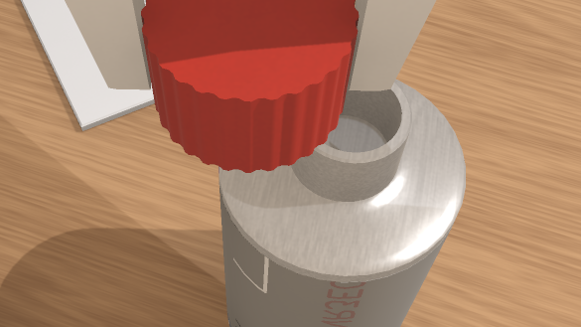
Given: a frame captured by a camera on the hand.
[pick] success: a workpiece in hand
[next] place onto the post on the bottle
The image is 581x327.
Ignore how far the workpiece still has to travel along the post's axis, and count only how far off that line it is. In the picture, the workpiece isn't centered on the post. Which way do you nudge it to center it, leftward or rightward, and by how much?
Rightward, 18 mm

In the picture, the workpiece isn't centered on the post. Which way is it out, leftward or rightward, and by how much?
Leftward, 18 mm

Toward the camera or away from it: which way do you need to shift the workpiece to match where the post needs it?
Away

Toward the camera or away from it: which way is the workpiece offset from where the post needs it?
Toward

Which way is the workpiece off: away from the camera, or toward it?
toward
